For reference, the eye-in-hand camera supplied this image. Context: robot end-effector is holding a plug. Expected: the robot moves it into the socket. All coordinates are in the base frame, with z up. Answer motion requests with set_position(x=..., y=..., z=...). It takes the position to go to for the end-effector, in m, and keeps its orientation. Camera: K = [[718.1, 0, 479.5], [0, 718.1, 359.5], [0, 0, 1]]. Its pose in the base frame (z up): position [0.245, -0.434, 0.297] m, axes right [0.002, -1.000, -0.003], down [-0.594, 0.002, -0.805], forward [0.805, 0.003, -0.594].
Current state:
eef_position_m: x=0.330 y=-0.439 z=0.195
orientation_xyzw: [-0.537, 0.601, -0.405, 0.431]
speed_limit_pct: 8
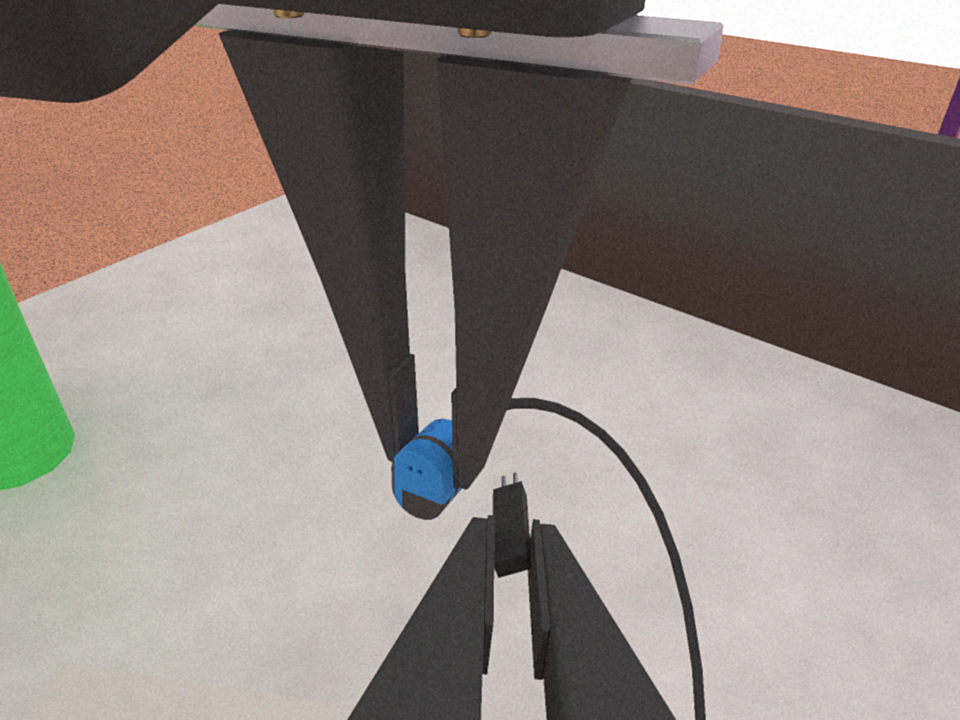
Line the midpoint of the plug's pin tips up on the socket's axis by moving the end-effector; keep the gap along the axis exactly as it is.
set_position(x=0.340, y=-0.416, z=0.184)
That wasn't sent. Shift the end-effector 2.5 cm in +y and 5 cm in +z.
set_position(x=0.330, y=-0.414, z=0.245)
